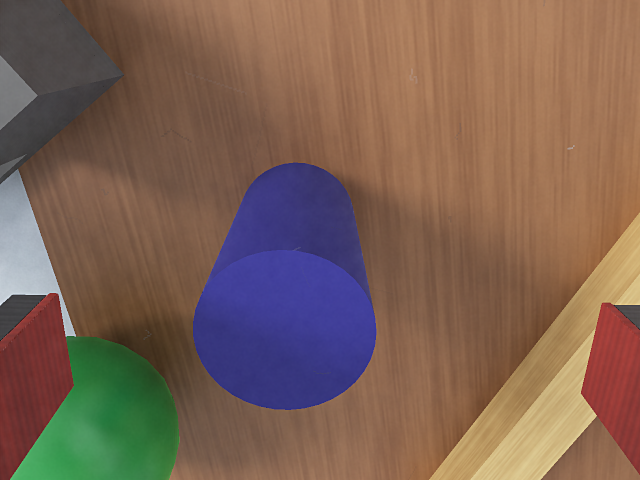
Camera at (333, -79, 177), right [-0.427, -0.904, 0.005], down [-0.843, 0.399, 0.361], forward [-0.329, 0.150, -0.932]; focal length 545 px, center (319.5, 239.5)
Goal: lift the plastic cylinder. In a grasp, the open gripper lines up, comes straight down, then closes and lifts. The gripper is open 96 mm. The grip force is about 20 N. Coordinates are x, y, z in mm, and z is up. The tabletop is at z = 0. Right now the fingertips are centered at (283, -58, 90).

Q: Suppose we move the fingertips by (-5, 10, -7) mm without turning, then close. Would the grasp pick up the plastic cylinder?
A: No.
